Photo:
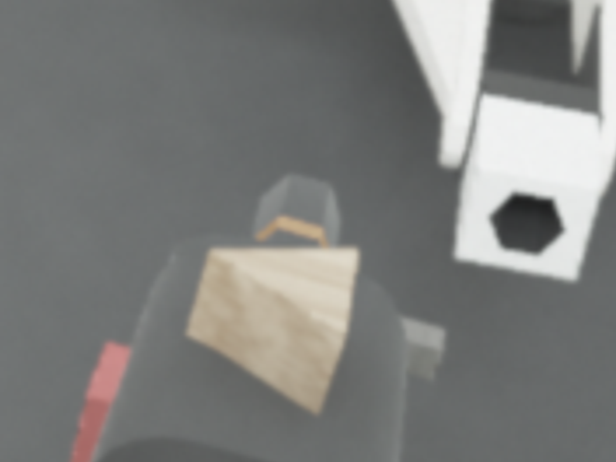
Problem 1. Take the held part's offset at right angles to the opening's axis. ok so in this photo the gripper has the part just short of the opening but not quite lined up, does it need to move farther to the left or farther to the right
farther to the right

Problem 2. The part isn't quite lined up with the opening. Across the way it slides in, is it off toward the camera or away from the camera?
toward

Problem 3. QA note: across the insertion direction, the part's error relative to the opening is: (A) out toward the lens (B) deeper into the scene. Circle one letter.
A

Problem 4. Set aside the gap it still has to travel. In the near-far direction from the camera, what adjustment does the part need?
Move it farther from the camera.

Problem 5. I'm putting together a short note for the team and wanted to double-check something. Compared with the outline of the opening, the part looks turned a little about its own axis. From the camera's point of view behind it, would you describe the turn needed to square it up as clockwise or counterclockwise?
Counterclockwise

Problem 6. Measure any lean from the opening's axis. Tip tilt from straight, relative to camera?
2° away from the camera.
